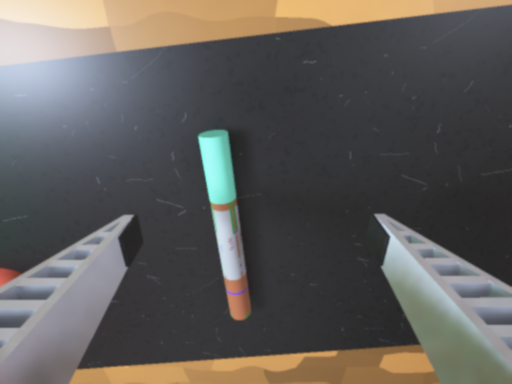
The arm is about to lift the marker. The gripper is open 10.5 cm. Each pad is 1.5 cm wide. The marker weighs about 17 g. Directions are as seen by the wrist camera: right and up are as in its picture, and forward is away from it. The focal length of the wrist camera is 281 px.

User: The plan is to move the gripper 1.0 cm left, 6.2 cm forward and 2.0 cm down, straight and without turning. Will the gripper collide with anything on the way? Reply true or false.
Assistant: false

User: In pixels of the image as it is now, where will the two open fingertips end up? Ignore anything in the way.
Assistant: (163, 246) and (316, 245)
